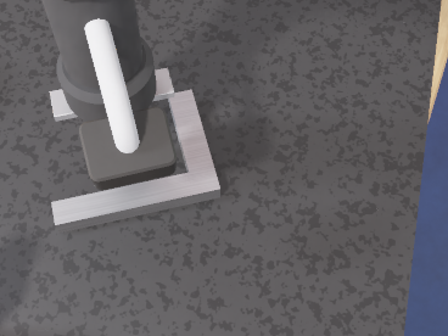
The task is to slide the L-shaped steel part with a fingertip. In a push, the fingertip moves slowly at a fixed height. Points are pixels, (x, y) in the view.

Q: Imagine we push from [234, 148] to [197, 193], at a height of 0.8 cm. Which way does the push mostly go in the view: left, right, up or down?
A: down

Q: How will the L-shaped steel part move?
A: It slides, and turns clockwise by about 15° (seen from above).
